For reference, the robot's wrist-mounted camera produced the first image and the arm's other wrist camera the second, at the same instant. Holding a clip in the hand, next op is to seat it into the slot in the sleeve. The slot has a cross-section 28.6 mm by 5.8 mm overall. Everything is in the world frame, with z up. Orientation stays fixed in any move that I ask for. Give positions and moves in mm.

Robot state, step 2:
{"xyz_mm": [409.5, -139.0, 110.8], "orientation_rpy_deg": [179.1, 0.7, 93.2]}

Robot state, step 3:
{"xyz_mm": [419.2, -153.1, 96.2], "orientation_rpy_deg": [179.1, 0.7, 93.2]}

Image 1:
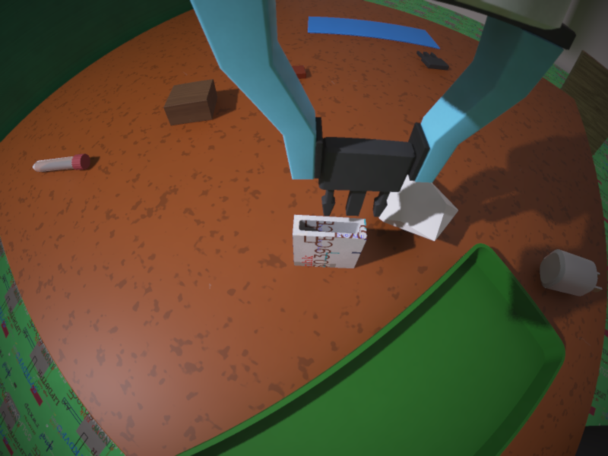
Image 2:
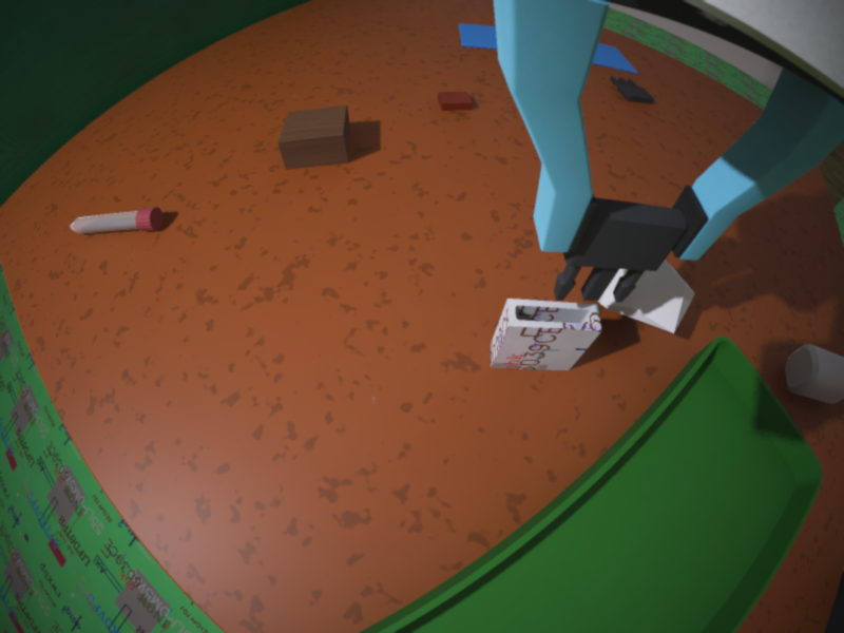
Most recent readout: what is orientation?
[179.1, 0.7, 93.2]
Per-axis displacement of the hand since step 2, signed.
[9.7, -14.1, -14.6]
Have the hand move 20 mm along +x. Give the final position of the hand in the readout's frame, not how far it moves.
[439.2, -153.1, 96.2]
